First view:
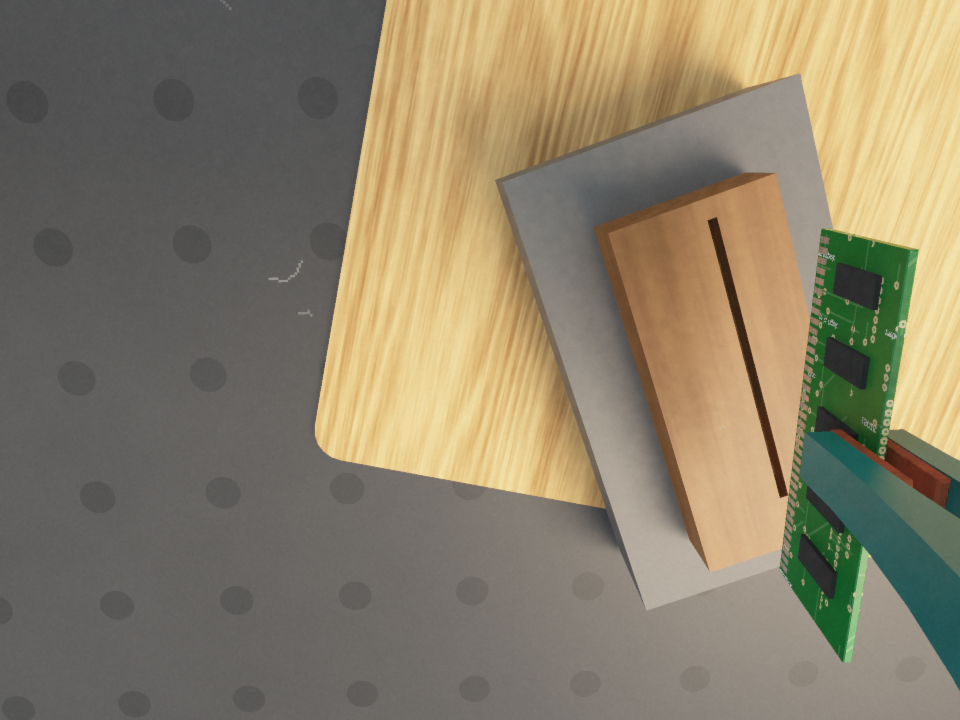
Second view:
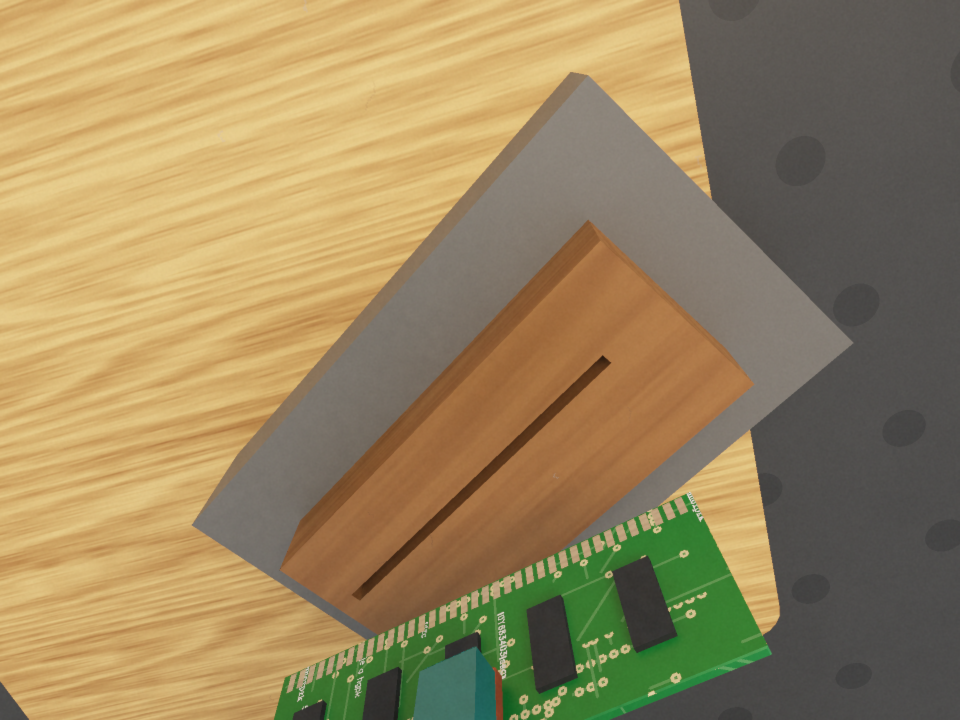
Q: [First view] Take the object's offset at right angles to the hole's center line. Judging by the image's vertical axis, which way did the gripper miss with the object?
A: Down
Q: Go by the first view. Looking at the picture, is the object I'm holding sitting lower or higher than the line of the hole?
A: lower
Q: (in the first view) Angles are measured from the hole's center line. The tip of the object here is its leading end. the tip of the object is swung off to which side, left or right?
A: right
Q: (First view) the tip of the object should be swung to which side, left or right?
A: left
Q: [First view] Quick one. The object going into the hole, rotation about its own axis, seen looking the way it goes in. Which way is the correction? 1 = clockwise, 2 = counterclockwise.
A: 2
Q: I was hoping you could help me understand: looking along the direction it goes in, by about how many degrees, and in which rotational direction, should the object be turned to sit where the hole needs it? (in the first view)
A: 19° counterclockwise
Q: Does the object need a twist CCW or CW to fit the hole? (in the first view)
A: It needs a 19° twist CCW.
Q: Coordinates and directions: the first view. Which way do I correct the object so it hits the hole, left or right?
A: right
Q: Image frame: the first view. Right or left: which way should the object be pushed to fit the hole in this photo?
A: It should be pushed to the right.
